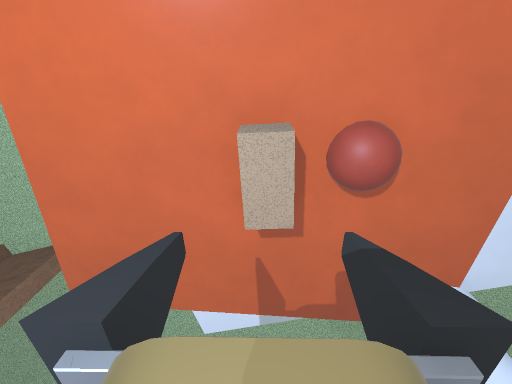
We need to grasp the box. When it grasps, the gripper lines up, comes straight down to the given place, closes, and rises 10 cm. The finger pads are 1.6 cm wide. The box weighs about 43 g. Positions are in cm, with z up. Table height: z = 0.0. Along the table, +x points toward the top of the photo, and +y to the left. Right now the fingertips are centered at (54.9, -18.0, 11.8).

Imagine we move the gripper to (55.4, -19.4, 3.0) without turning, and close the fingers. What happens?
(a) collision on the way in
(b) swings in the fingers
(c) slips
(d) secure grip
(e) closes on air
d

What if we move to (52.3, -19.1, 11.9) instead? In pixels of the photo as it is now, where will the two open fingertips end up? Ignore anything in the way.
(206, 278) and (355, 279)

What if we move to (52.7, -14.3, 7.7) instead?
(155, 232) and (273, 232)

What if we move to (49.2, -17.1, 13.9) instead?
(170, 341) and (323, 343)

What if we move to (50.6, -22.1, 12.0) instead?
(253, 300) and (397, 301)
